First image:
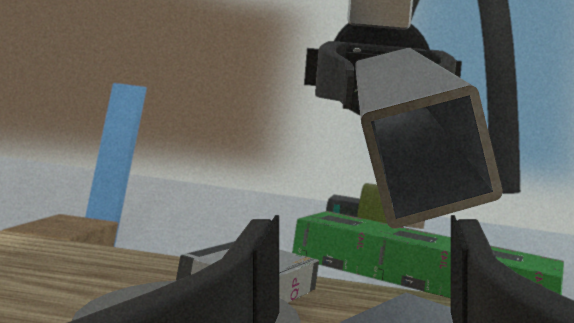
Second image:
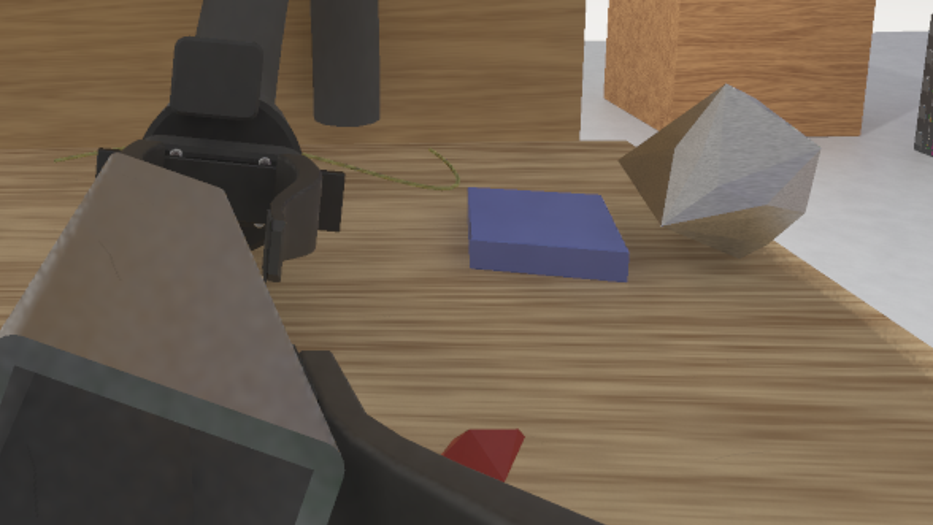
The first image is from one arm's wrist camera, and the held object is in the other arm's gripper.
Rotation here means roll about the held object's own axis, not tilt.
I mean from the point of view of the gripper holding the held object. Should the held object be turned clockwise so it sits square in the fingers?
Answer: no

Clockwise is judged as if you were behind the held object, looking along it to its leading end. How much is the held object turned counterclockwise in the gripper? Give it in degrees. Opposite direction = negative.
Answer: -19

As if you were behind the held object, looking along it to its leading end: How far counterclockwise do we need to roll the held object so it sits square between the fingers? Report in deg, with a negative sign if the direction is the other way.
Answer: 19
